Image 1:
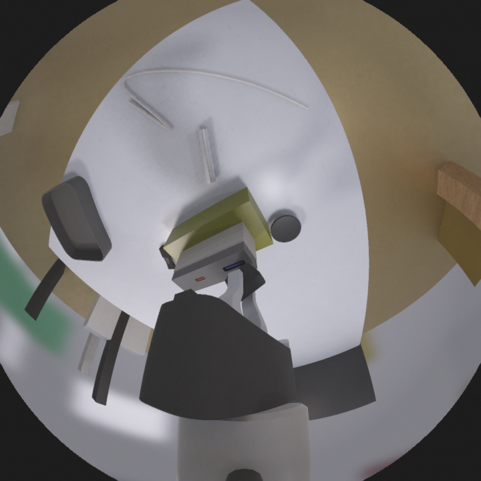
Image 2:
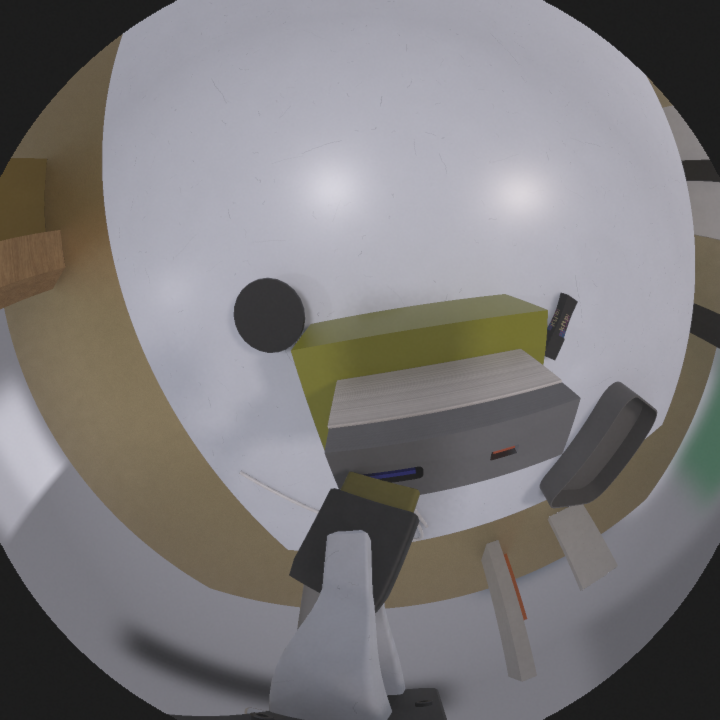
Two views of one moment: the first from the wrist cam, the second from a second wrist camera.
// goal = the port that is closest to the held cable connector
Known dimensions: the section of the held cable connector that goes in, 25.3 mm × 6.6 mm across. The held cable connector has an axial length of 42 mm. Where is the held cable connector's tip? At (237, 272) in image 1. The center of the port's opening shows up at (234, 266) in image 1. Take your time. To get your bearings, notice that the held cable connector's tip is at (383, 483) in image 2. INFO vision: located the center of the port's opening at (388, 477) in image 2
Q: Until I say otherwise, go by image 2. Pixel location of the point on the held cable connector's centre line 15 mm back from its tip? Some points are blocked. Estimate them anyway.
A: (366, 523)

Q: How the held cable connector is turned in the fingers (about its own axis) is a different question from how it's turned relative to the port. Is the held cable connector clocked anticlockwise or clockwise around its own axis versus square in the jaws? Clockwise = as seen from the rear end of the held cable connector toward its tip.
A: Clockwise

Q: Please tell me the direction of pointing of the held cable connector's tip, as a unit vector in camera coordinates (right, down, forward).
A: [0.39, -0.68, 0.63]

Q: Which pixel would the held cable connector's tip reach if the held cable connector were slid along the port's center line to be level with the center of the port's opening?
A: (382, 469)

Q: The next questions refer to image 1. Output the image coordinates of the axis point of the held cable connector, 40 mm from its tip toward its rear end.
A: (249, 287)

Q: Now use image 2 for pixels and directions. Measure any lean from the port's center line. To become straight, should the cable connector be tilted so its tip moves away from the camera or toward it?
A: It should be tilted so its tip moves away from the camera.

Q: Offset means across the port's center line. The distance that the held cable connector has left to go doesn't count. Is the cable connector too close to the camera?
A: Yes.

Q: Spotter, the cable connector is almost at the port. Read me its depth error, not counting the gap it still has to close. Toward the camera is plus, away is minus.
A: +4 mm

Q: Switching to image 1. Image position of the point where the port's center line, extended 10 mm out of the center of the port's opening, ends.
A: (233, 273)

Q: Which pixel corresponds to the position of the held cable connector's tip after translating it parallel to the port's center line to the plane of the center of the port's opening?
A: (237, 268)

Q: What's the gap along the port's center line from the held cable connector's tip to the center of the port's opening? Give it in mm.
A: 6 mm

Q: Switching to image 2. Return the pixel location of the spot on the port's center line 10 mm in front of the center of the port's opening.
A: (390, 499)

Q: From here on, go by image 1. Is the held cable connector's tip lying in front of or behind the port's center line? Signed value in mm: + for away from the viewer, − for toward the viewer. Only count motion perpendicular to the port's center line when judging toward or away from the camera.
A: 3

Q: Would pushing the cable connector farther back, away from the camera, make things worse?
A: Yes
